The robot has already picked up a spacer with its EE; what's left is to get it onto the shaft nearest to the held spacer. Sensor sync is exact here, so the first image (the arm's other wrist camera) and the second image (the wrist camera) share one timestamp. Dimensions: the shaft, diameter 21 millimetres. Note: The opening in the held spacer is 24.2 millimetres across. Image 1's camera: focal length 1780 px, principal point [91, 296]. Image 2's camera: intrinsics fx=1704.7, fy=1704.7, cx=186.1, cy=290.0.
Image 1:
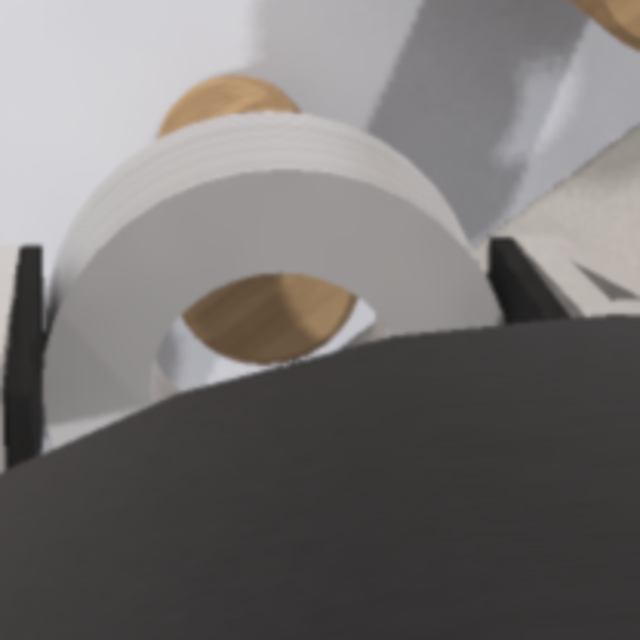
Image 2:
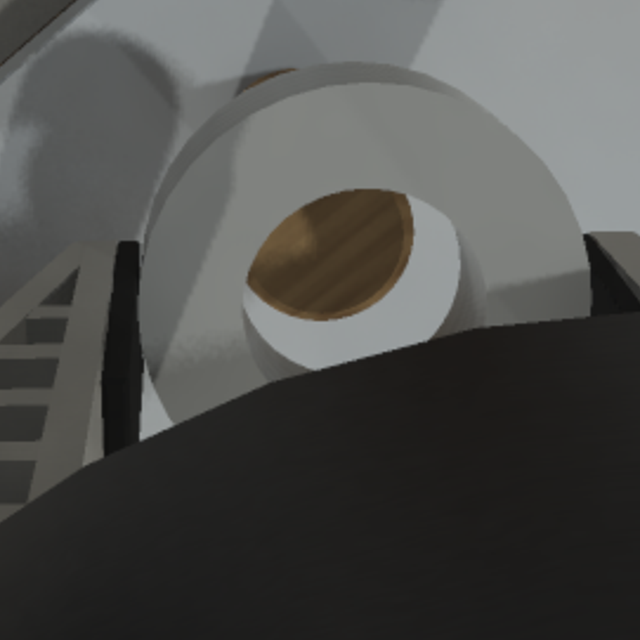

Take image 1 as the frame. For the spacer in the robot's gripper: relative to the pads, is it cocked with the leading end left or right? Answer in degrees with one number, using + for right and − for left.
0
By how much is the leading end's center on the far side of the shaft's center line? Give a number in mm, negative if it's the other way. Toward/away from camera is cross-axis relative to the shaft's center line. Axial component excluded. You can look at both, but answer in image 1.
-1.0
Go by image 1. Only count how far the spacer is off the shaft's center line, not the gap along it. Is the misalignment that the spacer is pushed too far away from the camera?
No
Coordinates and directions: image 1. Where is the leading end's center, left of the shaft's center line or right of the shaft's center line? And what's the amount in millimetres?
Left, 1.7 mm
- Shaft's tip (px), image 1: [268, 283]
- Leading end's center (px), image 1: [260, 314]
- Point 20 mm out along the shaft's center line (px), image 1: [287, 354]
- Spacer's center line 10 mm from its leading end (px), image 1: [269, 357]
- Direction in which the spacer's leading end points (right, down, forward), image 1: [0.00, -0.41, 0.91]
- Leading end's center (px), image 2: [348, 267]
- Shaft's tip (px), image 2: [323, 237]
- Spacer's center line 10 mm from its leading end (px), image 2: [357, 291]
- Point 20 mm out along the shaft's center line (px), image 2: [338, 289]
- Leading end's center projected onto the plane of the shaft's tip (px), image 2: [340, 241]
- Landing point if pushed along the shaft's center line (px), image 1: [251, 279]
